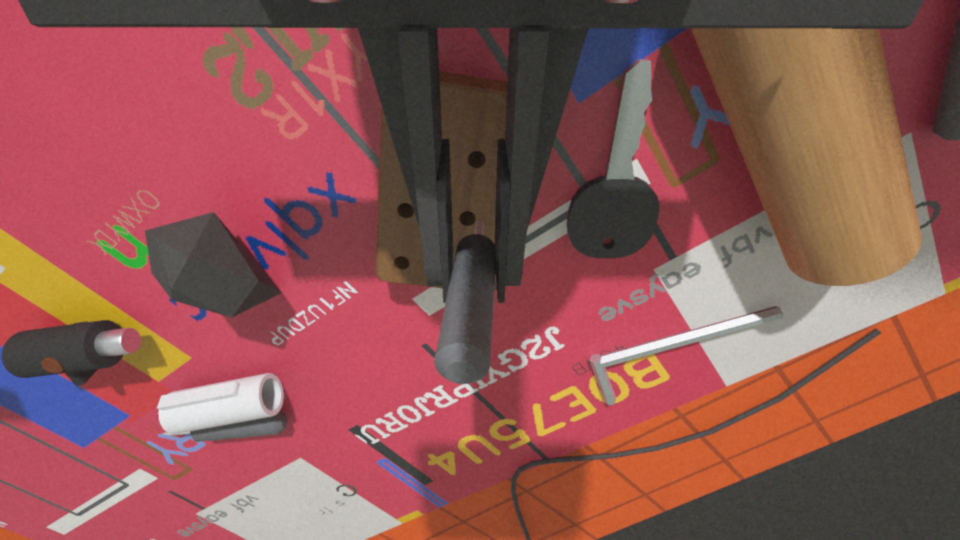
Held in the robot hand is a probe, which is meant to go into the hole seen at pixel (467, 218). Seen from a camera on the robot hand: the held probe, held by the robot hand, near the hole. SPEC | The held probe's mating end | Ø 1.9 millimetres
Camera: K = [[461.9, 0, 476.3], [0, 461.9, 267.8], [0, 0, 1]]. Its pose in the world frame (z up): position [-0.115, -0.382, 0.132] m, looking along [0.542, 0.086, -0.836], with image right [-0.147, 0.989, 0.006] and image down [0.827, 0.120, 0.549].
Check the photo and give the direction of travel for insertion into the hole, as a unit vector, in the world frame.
[0.00, 0.00, -1.00]
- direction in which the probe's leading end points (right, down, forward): [0.07, -0.55, 0.83]
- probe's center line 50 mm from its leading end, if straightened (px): (484, 361)
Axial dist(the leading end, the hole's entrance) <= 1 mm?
no
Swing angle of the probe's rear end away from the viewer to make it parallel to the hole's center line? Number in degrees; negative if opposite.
0
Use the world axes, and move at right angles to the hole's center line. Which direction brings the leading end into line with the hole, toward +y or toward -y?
-y
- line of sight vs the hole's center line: 27 degrees
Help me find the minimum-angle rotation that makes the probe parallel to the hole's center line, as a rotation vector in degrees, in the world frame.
[-4, -1, 0]
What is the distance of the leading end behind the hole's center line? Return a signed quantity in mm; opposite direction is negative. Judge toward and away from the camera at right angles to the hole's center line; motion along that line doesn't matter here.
-5.4
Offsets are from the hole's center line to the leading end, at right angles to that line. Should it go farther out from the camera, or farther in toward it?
Farther out from the camera, 5.4 mm.
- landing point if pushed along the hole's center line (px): (480, 200)
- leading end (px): (480, 219)
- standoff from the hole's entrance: 10.7 mm
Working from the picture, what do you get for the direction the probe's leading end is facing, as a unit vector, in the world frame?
[-0.01, 0.07, -1.00]
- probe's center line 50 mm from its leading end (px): (462, 361)
